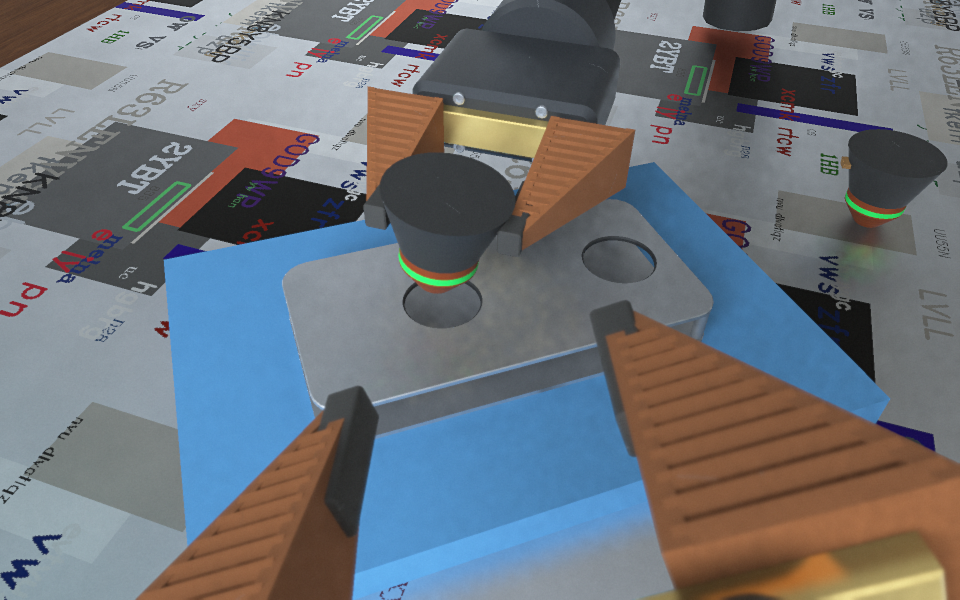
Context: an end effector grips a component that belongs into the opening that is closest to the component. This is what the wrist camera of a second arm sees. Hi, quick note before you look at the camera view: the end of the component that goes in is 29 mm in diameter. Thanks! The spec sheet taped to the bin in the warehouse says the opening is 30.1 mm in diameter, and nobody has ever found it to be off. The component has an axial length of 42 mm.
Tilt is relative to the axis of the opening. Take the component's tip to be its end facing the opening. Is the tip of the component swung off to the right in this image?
No.
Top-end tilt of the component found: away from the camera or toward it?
The top end is tilted 3° toward the camera.
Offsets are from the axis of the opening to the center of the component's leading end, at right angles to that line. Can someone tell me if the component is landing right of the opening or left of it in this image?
It's landing left of it.
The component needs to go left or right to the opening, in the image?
Right
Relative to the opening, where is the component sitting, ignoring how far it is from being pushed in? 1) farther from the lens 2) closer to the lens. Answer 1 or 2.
2
